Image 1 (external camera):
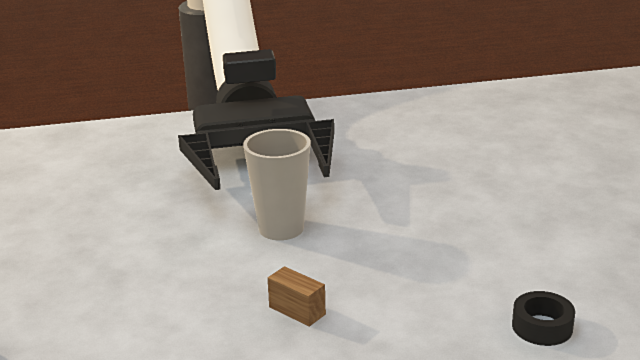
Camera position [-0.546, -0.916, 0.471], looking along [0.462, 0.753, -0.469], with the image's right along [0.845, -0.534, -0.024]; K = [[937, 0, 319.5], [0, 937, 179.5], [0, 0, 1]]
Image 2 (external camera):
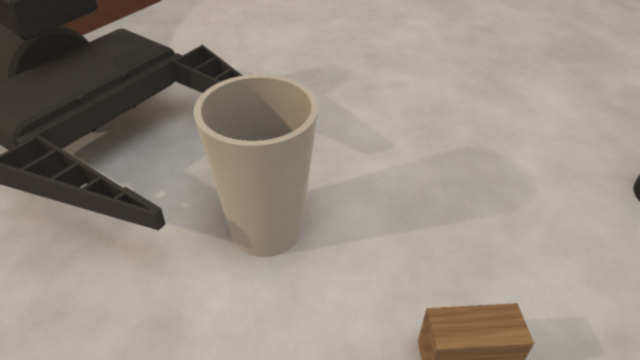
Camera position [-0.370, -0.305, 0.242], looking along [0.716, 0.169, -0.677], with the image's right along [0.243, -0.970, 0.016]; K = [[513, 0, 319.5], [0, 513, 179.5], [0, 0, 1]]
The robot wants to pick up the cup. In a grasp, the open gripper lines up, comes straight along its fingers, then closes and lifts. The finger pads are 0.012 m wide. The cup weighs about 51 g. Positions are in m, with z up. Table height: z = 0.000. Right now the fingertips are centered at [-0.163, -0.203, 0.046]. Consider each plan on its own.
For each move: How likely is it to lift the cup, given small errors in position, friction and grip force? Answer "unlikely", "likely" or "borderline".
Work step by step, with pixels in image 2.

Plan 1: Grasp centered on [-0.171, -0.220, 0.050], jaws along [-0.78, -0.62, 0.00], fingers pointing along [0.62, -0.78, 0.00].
Open fingertips: [226, 122] and [287, 235]
Their height above the table: 0.050 m
Way in: clear.
The fingers overlap it by 0.023 m from their tips.
Width at the pads: 0.052 m
Once gripped, the pads press on it about 10° from head-on.
Weight: about 51 g
Center of mass: [262, 176]
The pads can hold that.
Answer: likely

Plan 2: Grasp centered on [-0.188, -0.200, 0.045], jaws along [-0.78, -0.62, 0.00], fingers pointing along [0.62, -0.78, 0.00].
Open fingertips: [186, 140] and [237, 261]
Their height above the table: 0.045 m
Way in: clear.
Between the pads: nothing. They close 0.004 m short of it.
Answer: unlikely
